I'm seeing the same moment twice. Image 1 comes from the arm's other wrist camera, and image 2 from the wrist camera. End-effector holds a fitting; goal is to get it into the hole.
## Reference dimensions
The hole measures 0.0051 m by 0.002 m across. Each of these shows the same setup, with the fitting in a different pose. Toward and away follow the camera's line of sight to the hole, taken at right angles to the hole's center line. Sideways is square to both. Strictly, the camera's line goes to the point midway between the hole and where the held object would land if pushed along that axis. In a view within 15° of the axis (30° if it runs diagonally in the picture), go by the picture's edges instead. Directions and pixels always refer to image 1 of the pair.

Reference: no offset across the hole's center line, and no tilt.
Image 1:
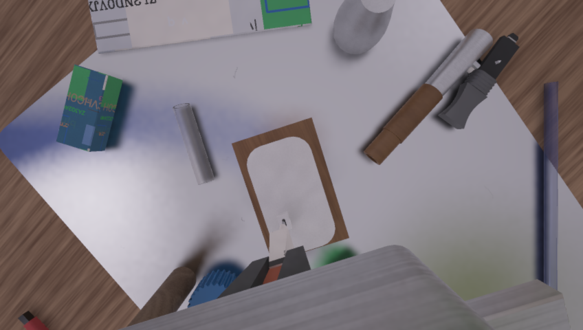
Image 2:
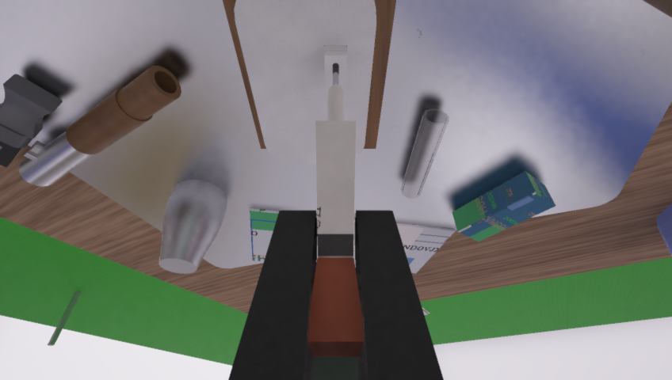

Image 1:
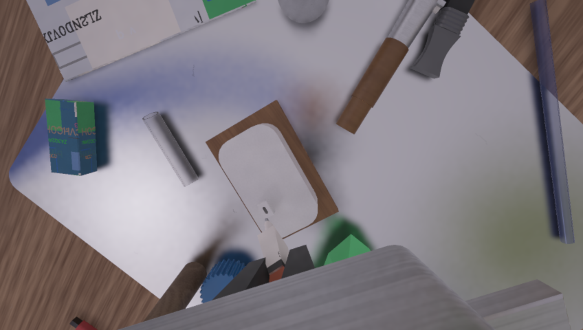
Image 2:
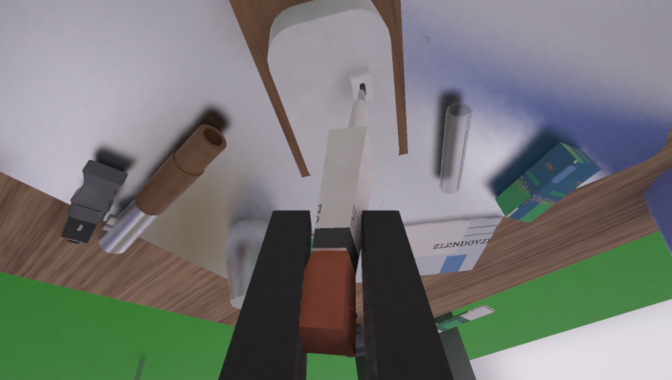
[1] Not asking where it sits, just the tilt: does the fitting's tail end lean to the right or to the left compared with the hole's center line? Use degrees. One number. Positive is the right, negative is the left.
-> 12

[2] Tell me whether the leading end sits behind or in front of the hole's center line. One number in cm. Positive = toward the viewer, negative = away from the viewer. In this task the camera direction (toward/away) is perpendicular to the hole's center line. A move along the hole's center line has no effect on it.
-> -0.1

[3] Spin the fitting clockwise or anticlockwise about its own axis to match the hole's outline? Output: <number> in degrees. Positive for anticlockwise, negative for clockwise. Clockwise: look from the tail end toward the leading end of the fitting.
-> -1

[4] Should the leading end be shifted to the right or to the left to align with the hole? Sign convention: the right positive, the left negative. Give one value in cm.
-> -0.4

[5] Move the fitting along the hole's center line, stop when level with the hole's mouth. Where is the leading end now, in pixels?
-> (270, 214)

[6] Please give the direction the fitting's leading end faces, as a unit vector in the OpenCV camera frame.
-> [-0.17, -0.16, 0.97]

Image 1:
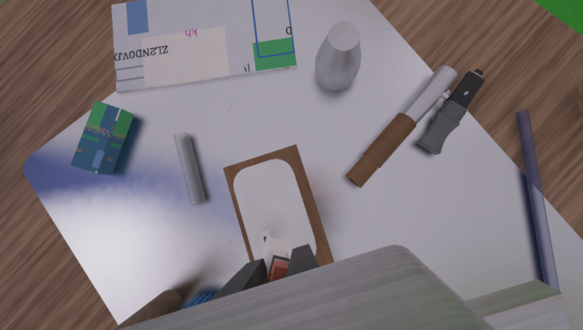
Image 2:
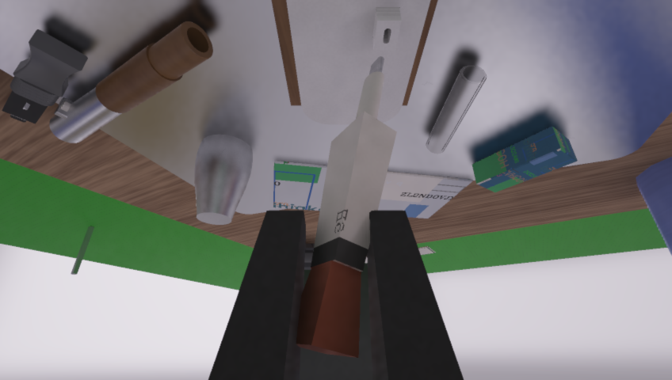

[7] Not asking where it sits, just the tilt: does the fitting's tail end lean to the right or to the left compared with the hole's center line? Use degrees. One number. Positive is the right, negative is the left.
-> 12

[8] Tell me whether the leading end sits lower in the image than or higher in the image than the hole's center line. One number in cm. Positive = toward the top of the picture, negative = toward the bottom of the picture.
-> 0.1

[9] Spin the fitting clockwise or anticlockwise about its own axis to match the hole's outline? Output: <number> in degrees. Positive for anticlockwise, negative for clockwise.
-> 32

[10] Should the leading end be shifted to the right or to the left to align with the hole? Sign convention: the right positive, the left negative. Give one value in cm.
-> -0.3

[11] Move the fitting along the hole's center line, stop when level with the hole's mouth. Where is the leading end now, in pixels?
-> (270, 238)

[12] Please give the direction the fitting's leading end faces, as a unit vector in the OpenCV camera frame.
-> [-0.15, 0.09, 0.98]
